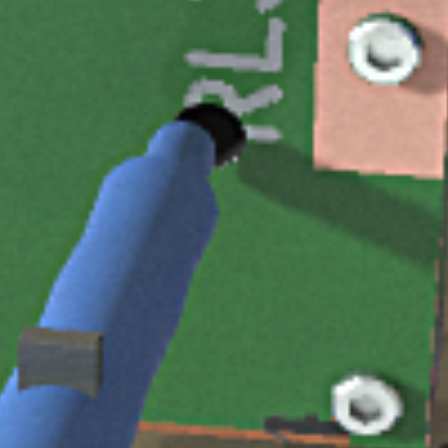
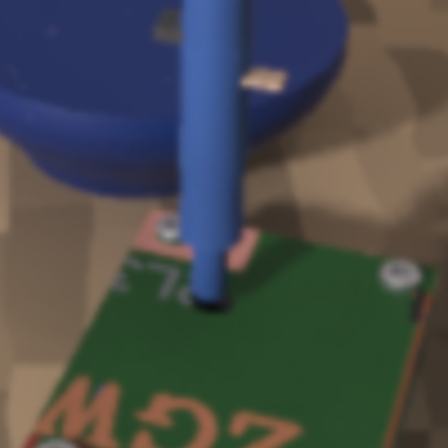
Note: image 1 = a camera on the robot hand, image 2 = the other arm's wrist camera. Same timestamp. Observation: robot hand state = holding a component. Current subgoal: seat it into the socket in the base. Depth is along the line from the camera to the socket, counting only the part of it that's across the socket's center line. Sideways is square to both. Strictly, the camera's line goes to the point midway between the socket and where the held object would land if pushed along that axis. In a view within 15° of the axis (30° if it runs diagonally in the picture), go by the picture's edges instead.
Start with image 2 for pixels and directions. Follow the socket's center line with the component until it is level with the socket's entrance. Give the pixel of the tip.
[208, 306]
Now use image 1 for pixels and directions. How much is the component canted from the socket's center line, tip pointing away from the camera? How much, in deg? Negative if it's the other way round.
2
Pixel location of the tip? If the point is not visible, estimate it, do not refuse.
[184, 149]
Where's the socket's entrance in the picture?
[208, 135]
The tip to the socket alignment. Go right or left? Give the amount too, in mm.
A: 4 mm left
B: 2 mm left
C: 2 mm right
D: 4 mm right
C
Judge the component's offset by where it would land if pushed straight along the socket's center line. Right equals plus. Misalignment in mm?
-2 mm
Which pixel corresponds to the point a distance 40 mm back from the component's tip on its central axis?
[71, 410]
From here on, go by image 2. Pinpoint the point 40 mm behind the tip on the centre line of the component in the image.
[216, 53]
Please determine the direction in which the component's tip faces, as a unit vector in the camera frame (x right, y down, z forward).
[0.00, 0.78, 0.62]
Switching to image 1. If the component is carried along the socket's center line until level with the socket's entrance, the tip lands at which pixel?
[190, 131]
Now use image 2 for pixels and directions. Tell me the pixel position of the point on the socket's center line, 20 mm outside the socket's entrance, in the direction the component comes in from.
[222, 190]
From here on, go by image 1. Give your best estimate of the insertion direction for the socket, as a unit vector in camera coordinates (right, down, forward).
[-0.02, -0.44, 0.90]
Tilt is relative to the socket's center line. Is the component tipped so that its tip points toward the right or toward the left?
Its tip points toward the right.
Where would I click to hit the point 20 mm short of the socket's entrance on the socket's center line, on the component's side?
[165, 259]
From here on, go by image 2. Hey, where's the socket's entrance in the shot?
[212, 301]
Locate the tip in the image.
[209, 289]
